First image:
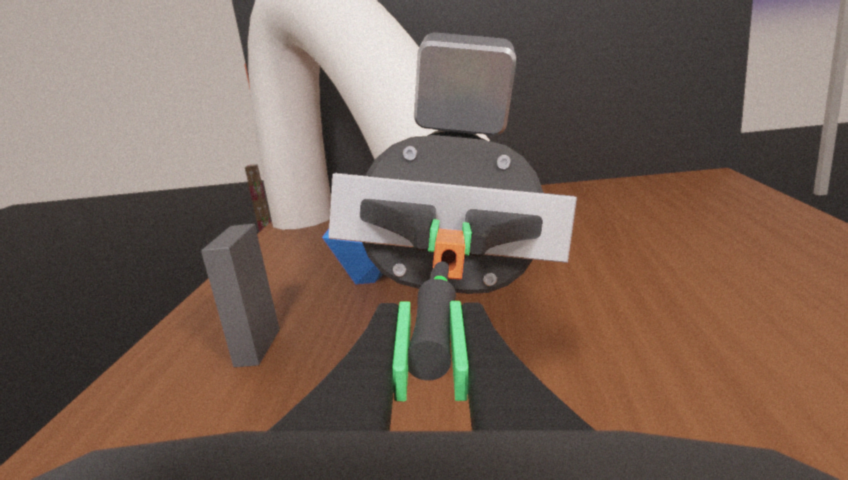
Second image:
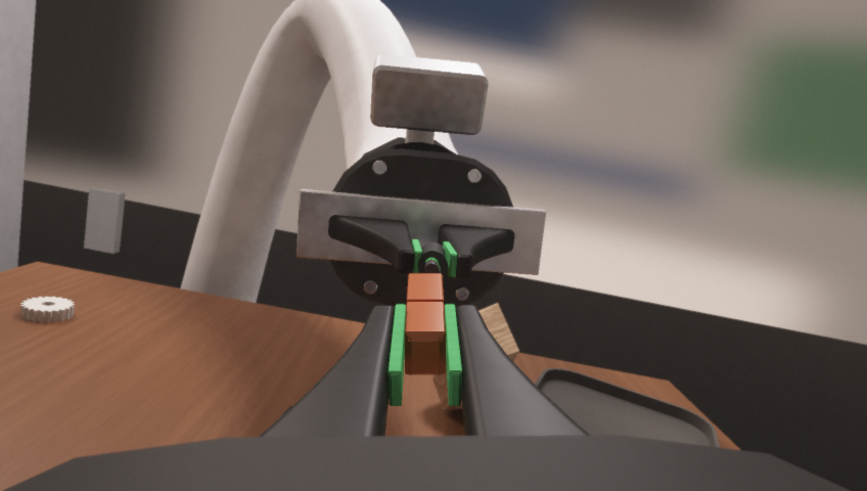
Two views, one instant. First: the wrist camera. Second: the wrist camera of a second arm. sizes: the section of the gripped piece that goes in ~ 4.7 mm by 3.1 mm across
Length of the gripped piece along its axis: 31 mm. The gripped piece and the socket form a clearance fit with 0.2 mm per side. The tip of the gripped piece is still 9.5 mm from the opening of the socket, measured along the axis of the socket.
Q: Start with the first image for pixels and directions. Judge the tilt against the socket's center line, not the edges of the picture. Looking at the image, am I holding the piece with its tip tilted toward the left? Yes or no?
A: No
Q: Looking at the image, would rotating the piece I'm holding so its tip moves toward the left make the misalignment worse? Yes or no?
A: No
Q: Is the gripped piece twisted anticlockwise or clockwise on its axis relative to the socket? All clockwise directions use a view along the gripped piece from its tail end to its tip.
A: Clockwise
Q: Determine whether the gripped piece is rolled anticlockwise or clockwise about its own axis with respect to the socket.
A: Clockwise
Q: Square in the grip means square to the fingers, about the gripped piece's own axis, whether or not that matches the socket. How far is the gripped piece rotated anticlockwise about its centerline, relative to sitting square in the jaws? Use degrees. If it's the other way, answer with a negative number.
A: -27
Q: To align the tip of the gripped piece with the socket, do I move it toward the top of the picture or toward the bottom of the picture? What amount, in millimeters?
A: 0.2 mm up
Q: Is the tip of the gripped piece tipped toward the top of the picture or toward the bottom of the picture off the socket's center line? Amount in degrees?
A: 15° up
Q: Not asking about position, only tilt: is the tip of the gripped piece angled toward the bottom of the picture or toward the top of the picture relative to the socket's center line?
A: Up
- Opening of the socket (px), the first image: (448, 260)
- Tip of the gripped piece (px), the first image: (440, 270)
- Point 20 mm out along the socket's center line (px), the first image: (447, 280)
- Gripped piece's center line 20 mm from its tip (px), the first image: (433, 323)
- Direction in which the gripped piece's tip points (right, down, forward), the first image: [0.09, -0.41, 0.91]
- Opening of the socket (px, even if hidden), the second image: (425, 291)
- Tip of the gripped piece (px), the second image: (432, 273)
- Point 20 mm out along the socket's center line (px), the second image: (425, 253)
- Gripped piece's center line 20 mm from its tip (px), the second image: (432, 261)
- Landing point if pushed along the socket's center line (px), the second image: (433, 292)
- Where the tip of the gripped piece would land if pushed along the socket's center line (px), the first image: (441, 261)
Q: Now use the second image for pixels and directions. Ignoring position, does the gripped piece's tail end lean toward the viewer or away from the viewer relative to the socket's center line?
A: Away
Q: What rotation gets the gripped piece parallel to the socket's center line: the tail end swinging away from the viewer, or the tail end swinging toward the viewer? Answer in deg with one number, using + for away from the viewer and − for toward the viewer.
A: -16
